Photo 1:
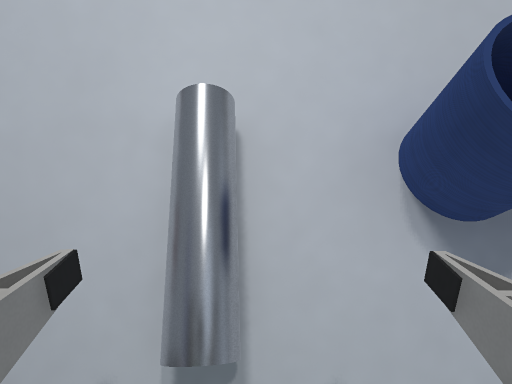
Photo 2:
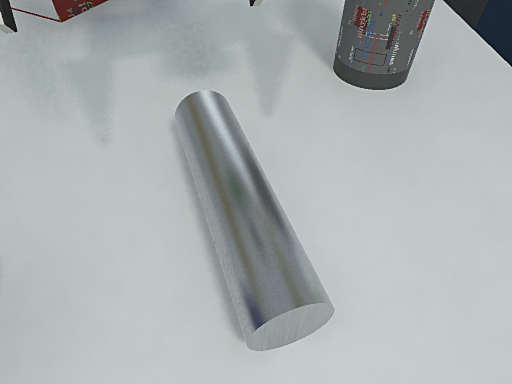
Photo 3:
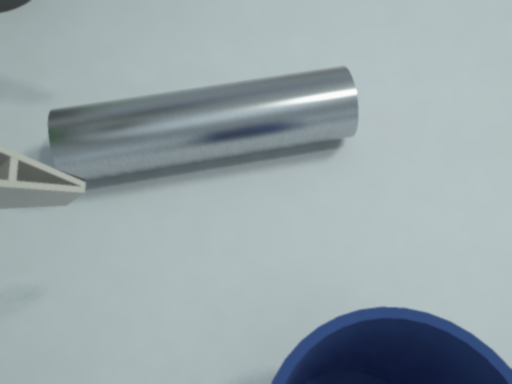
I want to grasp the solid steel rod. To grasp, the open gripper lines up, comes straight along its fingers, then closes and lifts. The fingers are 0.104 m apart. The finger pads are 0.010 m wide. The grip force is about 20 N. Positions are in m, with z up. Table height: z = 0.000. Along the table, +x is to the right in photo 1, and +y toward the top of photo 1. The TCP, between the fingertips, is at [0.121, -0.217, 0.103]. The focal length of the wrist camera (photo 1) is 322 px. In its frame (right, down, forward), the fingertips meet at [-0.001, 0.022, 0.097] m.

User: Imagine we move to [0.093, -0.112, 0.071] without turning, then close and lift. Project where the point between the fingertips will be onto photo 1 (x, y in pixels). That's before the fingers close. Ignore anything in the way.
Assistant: [200, 69]

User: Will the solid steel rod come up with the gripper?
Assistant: No.

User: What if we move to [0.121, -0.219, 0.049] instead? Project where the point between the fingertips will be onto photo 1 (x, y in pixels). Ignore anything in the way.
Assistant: [253, 290]

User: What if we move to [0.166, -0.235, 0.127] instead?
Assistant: [467, 336]

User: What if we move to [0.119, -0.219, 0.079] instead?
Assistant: [249, 281]

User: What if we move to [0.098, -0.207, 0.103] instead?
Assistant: [181, 231]
